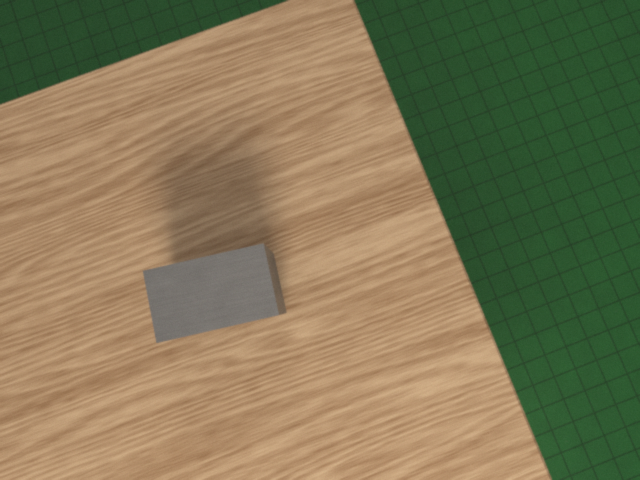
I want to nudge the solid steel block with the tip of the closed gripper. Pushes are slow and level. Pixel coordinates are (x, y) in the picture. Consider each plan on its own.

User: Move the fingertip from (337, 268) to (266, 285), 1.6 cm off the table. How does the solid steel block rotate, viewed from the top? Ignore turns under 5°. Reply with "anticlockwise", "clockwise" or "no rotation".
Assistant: no rotation

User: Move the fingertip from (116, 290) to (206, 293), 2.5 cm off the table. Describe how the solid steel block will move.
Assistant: It slides along with almost no turn.

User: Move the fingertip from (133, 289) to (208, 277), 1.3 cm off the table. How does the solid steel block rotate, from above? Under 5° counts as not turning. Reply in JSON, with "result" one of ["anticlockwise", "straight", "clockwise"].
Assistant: {"result": "clockwise"}

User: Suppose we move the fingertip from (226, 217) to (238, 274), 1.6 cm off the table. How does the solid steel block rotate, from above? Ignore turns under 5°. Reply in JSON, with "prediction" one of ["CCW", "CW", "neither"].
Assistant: {"prediction": "CW"}

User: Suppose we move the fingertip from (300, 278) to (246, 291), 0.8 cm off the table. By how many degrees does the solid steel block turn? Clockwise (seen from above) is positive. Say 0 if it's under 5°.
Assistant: 0

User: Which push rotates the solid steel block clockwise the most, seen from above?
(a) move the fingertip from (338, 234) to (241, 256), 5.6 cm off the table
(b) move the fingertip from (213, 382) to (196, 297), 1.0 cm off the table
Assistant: (b)
